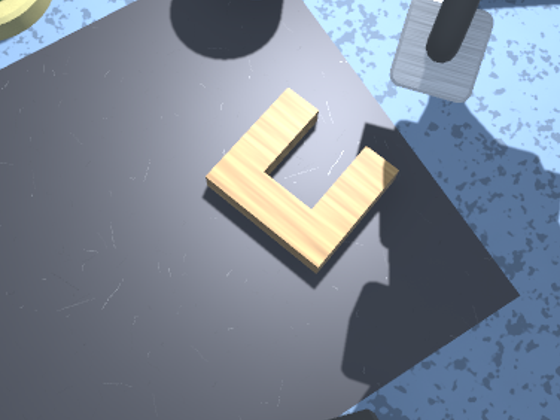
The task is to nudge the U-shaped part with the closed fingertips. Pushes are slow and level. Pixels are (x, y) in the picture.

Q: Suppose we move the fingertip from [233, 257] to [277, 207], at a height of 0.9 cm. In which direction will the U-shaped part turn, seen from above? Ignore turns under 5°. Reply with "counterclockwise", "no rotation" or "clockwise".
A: no rotation
